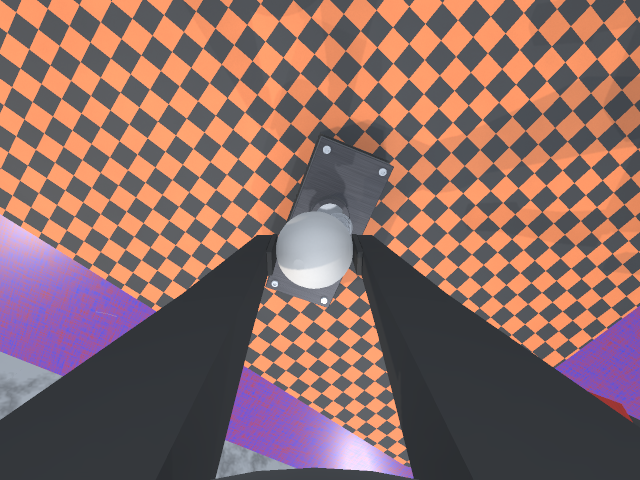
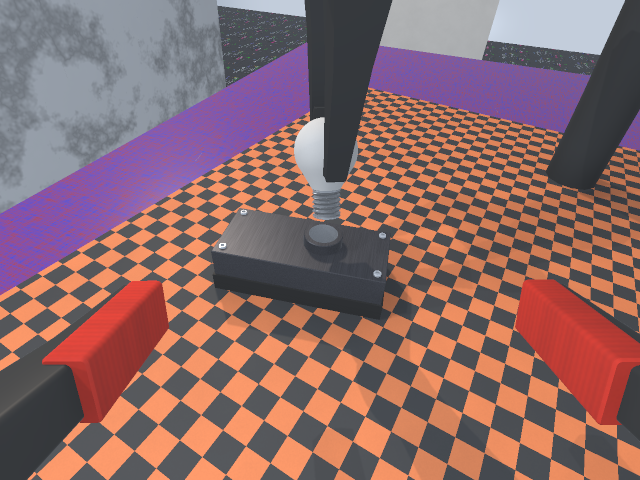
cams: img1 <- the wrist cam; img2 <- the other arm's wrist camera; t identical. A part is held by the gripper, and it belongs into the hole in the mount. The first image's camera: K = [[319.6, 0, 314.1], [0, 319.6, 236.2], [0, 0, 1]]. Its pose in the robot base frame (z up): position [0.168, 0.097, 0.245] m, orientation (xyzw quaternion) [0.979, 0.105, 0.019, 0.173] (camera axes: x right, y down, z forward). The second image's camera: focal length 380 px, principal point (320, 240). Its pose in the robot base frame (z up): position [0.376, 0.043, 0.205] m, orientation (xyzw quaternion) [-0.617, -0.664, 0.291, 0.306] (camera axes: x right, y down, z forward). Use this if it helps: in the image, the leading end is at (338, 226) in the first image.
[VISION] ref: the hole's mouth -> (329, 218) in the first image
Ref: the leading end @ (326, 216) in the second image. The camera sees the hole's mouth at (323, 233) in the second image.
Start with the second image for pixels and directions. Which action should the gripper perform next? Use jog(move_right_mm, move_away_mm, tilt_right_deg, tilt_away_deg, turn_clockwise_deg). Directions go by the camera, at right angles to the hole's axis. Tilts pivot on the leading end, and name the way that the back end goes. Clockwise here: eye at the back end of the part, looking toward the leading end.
jog(-1.2, 4.3, 4, -21, 0)
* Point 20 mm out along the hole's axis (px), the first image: (331, 228)
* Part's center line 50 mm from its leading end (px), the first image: (304, 259)
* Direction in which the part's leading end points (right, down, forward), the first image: [0.36, -0.32, 0.87]
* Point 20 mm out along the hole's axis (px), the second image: (325, 207)
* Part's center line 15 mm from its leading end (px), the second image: (326, 191)
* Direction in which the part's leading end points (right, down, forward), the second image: [0.01, 0.95, 0.33]
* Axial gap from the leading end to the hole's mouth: 16.8 mm
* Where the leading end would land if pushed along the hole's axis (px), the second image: (325, 237)
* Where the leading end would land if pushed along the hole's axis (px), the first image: (337, 217)
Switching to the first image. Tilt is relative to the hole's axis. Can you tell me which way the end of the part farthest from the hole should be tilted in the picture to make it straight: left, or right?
Right
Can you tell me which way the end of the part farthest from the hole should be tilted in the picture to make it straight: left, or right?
Right
